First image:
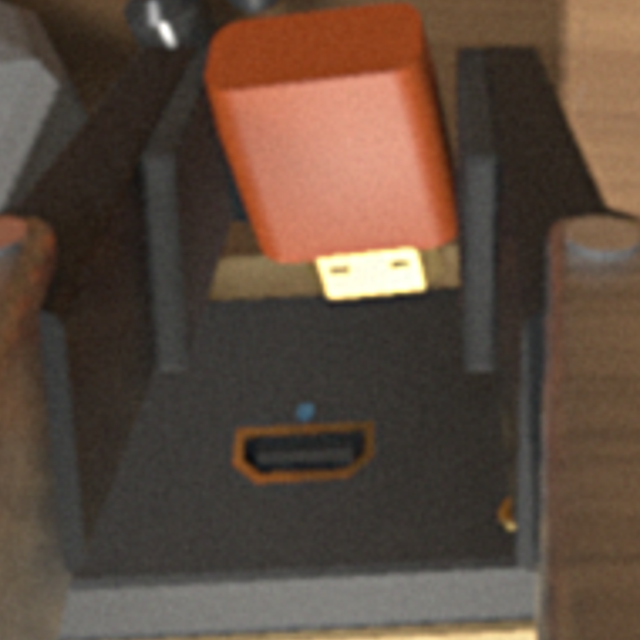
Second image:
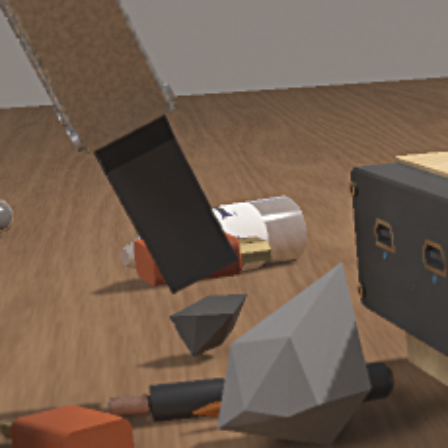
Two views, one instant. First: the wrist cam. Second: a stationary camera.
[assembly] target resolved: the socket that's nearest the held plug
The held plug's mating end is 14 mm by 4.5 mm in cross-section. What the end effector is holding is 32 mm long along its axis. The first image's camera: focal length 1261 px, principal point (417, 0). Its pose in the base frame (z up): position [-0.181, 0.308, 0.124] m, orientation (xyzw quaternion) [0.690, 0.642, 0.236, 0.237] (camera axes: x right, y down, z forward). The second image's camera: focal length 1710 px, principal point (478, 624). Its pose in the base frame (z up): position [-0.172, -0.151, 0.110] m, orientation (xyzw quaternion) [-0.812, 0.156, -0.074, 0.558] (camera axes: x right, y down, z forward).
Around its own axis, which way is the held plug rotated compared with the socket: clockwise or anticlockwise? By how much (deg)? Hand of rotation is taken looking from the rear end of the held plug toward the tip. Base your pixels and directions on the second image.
Clockwise, 1°
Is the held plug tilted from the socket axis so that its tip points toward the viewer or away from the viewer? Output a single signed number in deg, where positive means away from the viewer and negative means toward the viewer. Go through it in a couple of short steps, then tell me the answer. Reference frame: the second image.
If it were straight, the held plug would be seen about 78° from end-on
It's seen about 73° from end-on
Its rear end leans 78 - 73 = 5° toward the viewer, so its tip points away from the viewer
So: 5
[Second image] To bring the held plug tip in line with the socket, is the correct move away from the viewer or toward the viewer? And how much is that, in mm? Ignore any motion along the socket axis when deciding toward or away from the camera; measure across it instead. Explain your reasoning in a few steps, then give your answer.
The second image: tip at (263, 247), socket at (384, 235)
The first image: tip at (377, 276), socket at (303, 452)
Let g be the gap along the axis, d the offset away from the second image's camera, and s the offset downward in the second image
s ≈ -0.3 mm
In the second image it looks 32.1 mm out along the axis: 0.96 g + 0.27 d = 32.1
In the first image it looks 11.4 mm across the axis (right is positive): 1.0 d + 0.09 s = 11.4
Solving: g = 30.2 mm, d = 11.4 mm
So: Toward, 11.4 mm
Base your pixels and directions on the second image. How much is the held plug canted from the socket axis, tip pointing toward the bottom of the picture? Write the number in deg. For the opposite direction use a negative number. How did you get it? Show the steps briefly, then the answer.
Tip at (263, 247)
30 mm back along its center line: (152, 261)
If it were straight, that would be at (150, 259)
The difference has a component of 2.7 px toward the bottom of the picture
At about 3.98 px/mm, that's 2.7 / 3.98 = 0.7 mm
Its rear end leans asin(0.7 / 30) = 1° that way, so its tip points toward the top of the picture
So: -1
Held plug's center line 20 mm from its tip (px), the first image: (340, 142)
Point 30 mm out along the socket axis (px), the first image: (268, 294)
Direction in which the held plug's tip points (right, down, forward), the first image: [0.16, 0.77, 0.62]
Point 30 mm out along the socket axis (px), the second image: (273, 247)
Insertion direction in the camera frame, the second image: [0.94, -0.17, 0.29]
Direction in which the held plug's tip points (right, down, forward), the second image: [0.91, -0.21, 0.37]
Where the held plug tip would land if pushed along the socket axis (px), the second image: (372, 235)
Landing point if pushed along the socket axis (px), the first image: (398, 436)
